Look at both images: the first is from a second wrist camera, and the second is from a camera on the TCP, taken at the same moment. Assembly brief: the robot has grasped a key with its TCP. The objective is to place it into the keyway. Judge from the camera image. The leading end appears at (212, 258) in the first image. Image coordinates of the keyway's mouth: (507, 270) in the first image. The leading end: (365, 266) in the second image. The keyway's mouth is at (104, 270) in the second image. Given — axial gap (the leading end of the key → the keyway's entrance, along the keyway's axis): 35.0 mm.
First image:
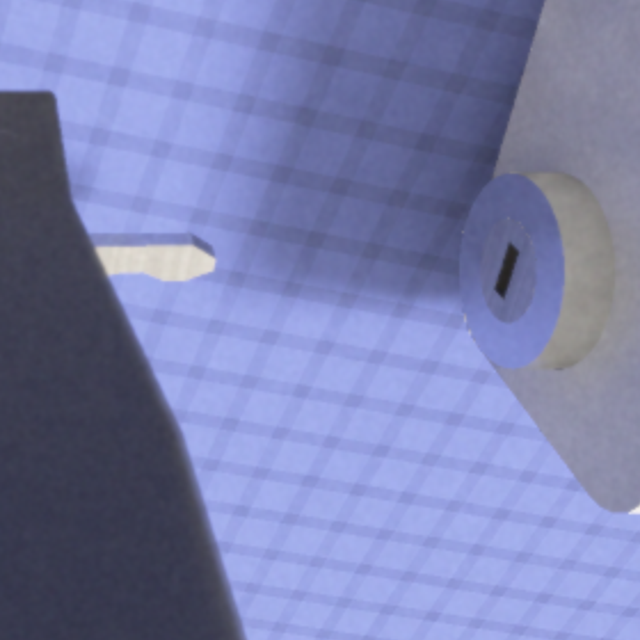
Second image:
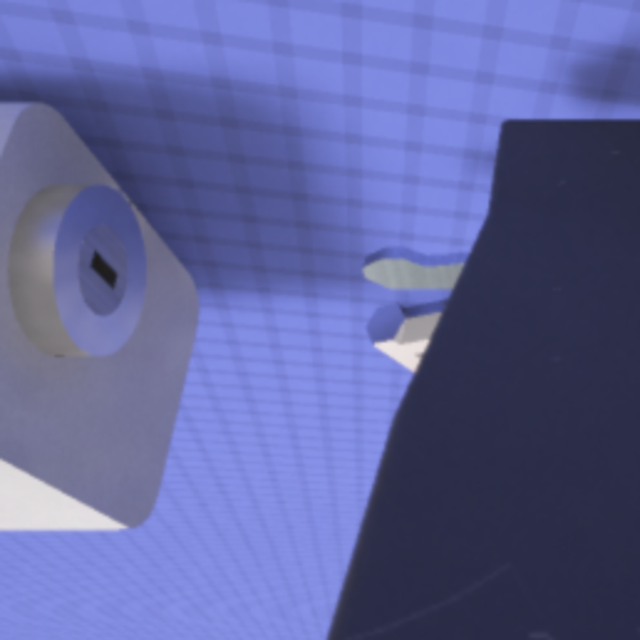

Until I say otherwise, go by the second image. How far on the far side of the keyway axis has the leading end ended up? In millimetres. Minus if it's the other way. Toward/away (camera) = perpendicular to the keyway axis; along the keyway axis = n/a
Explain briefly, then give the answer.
The second image: leading end at (365, 266), keyway at (104, 270)
The first image: leading end at (212, 258), keyway at (507, 270)
Let g be the gap along the axis, d the offset away from the second image's camera, and s the offset downward in the second image
s ≈ -0.3 mm
In the second image it looks 31.6 mm out along the axis: 0.88 g + 0.48 d = 31.6
In the first image it looks -1.6 mm across the axis (down is positive): -1.0 d + 0.03 s = -1.6
Solving: g = 35.0 mm, d = 1.6 mm
So: 1.6

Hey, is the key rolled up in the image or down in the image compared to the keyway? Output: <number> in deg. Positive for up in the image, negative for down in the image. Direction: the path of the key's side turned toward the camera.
15
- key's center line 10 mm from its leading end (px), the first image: (129, 258)
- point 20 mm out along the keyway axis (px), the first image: (339, 271)
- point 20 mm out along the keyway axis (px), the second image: (251, 269)
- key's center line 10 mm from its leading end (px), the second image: (438, 266)
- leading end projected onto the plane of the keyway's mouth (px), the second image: (110, 267)
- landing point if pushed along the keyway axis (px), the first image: (505, 257)

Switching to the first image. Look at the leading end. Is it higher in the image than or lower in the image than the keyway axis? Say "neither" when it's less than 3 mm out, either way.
neither
